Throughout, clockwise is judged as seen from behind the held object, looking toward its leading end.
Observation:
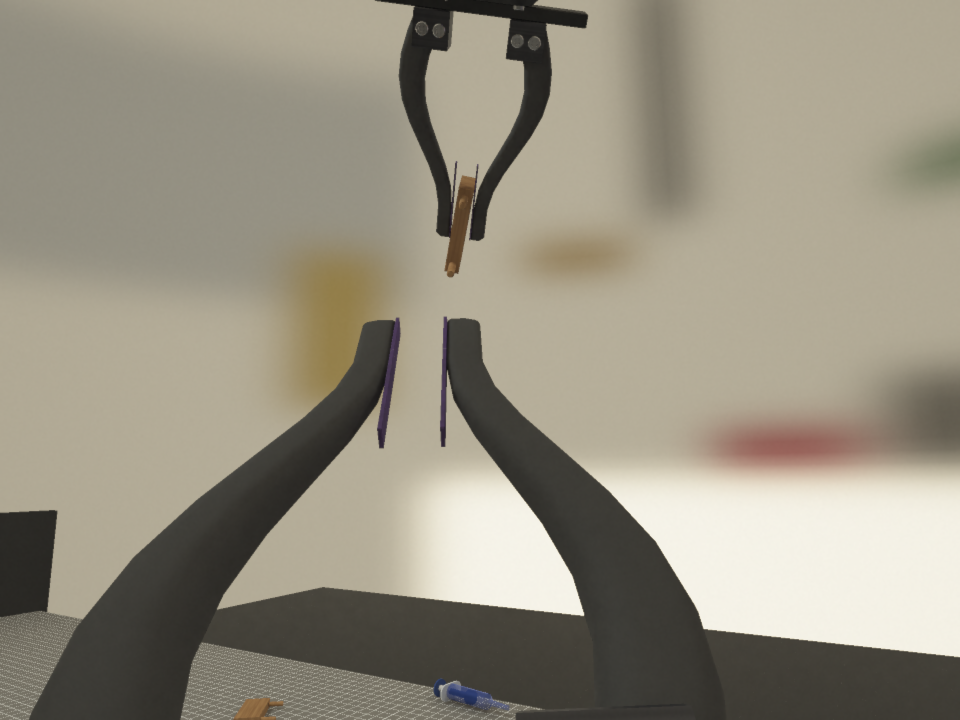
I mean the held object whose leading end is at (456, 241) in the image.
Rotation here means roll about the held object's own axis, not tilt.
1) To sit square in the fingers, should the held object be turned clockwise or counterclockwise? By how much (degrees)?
5 deg clockwise
